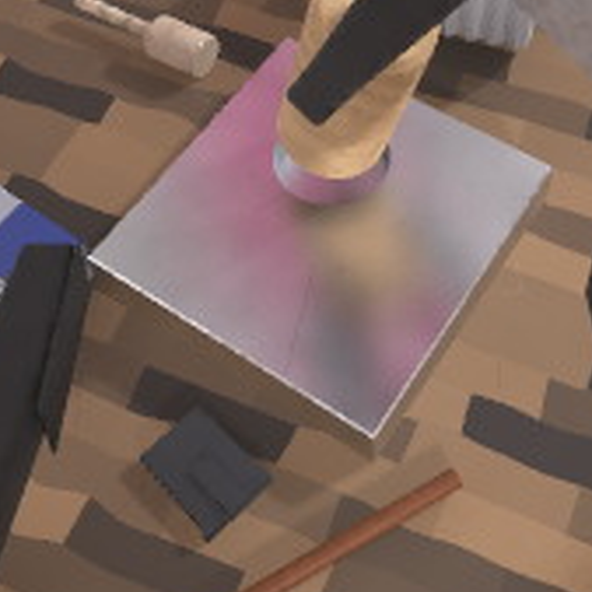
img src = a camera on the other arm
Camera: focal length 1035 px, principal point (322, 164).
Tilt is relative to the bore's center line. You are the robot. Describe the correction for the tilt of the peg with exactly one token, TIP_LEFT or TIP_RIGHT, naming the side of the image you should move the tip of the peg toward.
TIP_RIGHT

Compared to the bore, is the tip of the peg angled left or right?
Left.

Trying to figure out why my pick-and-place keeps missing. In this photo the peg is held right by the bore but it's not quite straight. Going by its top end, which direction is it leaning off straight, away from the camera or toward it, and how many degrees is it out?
Toward the camera, 8.3°

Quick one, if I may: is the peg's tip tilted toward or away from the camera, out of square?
Away
